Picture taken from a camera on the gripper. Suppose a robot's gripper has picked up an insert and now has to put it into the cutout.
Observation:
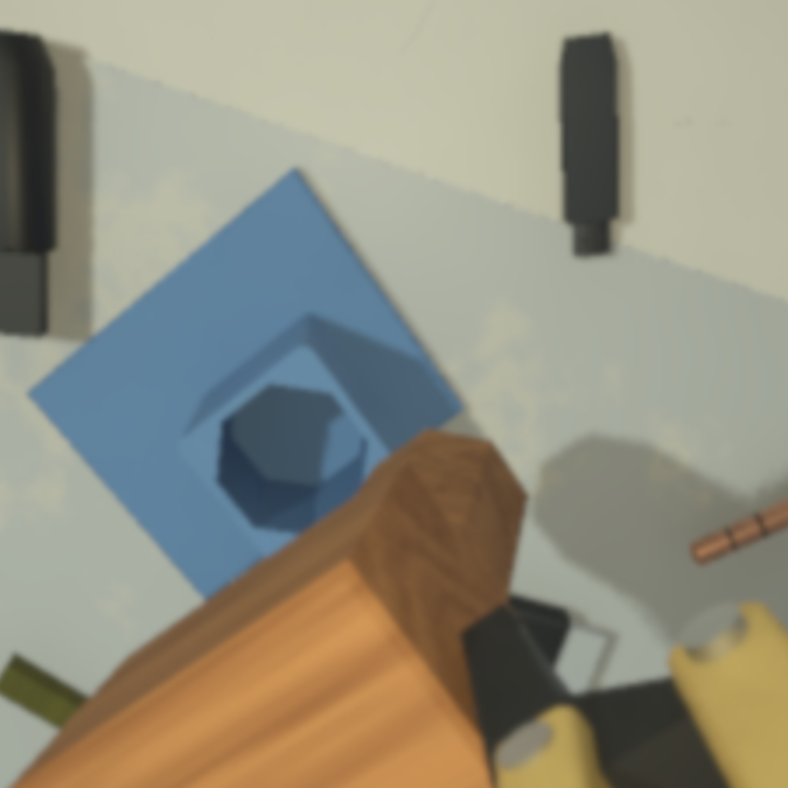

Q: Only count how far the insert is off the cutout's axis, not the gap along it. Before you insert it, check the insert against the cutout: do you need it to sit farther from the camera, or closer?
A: Closer
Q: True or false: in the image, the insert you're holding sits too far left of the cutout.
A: False
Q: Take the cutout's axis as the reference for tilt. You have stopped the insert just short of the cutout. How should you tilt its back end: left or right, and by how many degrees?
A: Right, 10°
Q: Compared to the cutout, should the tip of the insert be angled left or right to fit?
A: Left.
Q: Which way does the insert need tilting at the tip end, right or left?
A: Left
